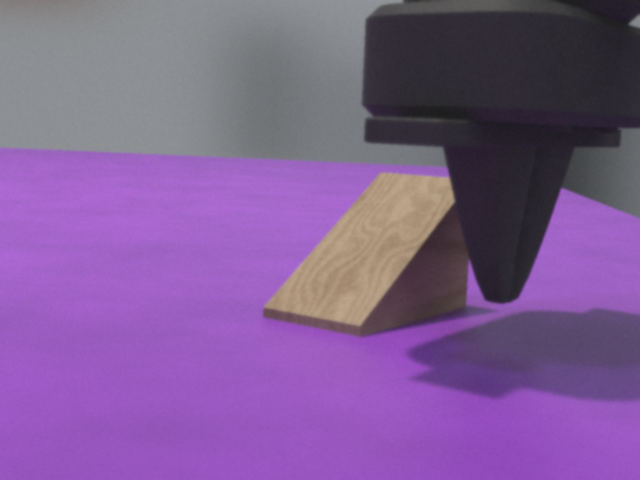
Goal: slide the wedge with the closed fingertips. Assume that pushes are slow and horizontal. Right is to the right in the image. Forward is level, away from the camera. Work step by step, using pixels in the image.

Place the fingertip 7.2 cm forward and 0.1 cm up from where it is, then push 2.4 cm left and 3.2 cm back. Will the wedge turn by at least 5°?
Center of mass: (387, 263)
Path: (461, 260) to (402, 272)
The line of the push goes through the center of mass.
That leaves almost no lever to turn it.
Answer: No.
